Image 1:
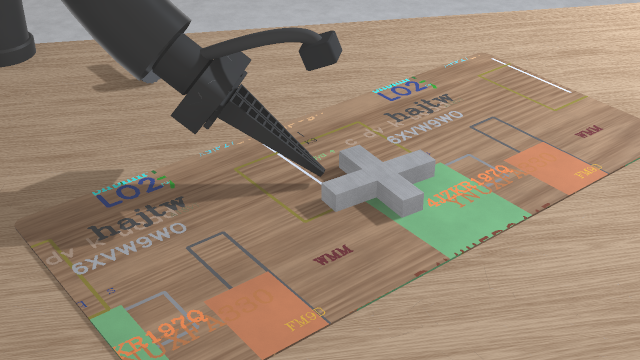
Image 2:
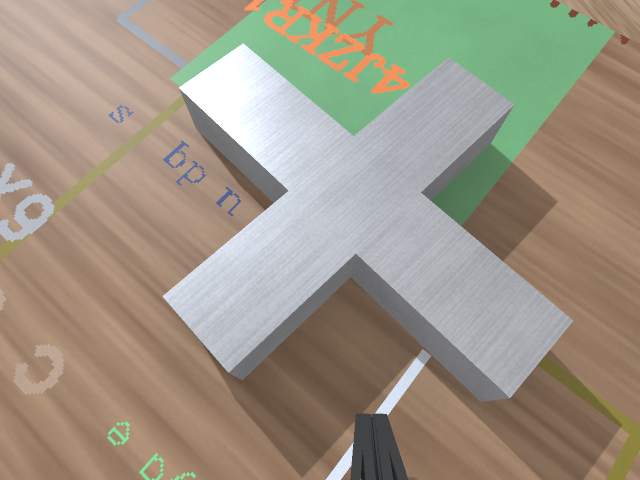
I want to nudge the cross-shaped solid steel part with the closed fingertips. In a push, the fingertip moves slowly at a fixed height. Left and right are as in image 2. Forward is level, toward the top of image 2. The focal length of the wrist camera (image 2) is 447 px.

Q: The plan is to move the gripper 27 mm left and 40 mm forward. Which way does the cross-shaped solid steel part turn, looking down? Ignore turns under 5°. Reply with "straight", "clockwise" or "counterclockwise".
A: clockwise
